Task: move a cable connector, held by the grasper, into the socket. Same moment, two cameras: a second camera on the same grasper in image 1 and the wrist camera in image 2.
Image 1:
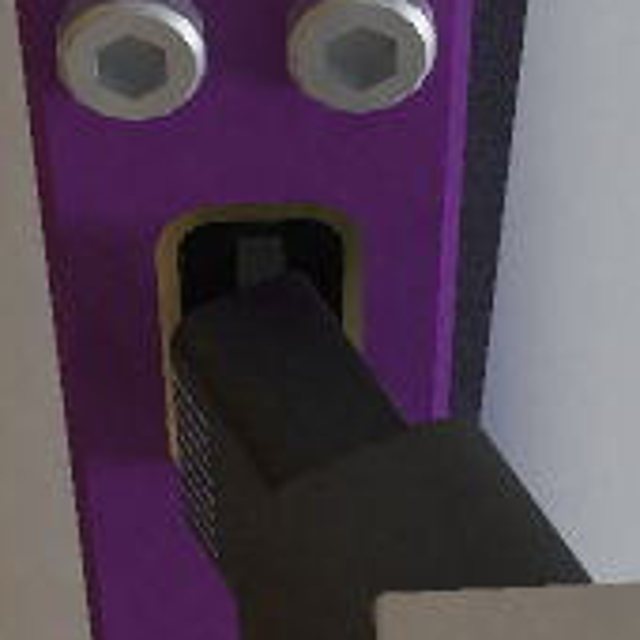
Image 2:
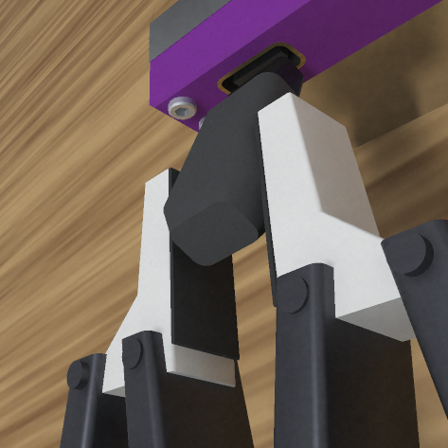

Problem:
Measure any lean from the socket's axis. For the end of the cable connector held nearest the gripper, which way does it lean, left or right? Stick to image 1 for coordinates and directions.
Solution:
right
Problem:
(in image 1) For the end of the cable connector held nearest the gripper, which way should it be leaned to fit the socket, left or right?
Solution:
left
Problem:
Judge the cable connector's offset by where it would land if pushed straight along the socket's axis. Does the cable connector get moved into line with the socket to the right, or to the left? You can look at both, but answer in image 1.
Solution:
right
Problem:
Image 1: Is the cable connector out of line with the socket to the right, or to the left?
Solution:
left
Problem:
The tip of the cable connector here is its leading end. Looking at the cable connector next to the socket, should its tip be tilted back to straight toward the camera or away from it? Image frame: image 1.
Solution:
Its tip should be tilted back away from the camera.
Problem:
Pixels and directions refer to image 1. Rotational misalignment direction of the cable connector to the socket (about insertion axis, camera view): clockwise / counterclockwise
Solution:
counterclockwise
